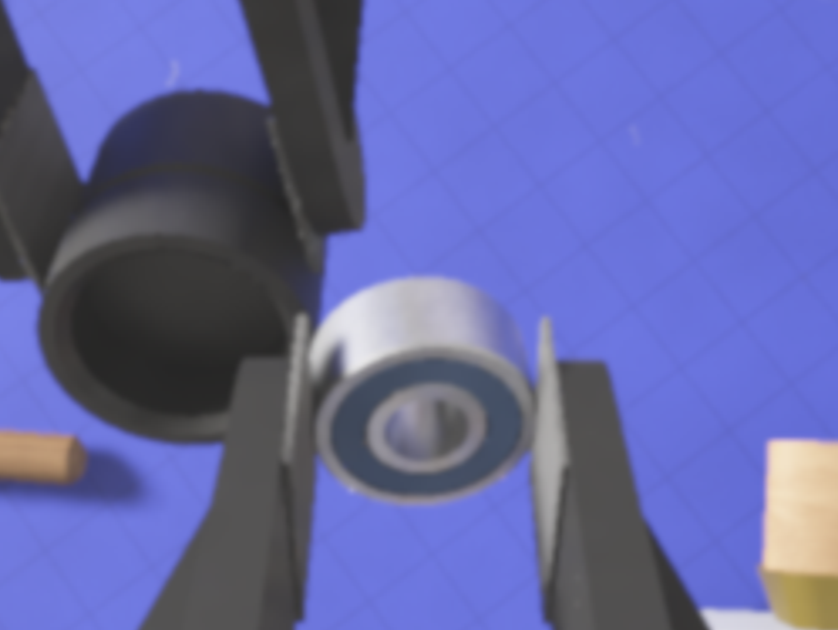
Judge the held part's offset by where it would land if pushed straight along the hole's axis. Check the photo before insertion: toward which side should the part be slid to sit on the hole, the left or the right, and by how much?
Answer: The left, 19.4 mm
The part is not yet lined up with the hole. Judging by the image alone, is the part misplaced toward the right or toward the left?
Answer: Toward the right
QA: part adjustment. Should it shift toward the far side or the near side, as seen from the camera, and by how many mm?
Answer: Far side, 4.2 mm
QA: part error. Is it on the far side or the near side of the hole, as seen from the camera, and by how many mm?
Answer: Near side, 4.2 mm
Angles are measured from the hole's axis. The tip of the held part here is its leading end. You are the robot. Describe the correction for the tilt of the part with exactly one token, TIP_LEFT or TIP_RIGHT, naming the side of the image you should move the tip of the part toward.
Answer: TIP_RIGHT
